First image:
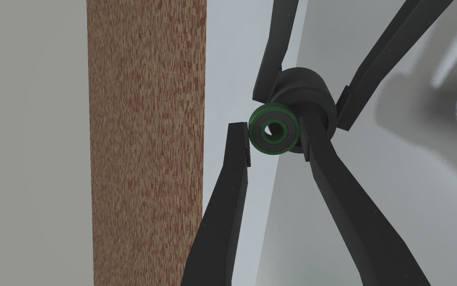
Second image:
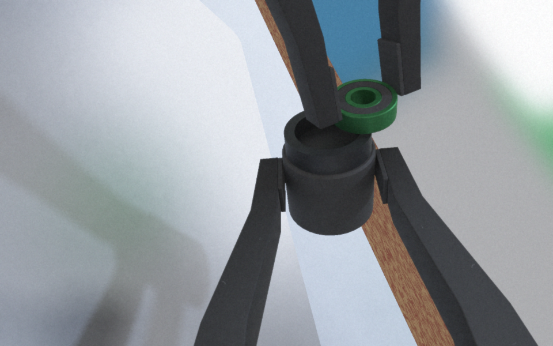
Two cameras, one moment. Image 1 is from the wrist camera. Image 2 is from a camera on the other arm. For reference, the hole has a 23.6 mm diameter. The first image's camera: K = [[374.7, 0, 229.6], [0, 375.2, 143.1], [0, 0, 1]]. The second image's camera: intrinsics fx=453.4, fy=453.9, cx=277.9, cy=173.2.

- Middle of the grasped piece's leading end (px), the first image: (273, 126)
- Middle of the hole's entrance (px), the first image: (303, 124)
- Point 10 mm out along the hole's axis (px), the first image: (305, 133)
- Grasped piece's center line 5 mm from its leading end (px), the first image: (273, 130)
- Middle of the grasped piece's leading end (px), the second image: (363, 113)
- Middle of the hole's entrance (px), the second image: (327, 129)
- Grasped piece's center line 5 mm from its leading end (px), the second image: (363, 101)
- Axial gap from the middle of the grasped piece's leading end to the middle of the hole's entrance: 2.3 mm
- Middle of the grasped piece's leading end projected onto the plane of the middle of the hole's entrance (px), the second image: (363, 118)
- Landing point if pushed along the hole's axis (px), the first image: (272, 124)

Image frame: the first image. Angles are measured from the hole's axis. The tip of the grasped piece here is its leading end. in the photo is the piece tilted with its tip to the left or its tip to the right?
left

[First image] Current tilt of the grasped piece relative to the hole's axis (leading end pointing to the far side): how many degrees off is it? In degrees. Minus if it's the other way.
3

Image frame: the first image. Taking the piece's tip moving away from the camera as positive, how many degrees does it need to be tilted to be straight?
-3°

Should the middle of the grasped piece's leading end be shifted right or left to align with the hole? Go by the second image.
Left

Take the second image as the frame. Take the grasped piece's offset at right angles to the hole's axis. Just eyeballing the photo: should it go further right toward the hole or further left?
It should go further left.
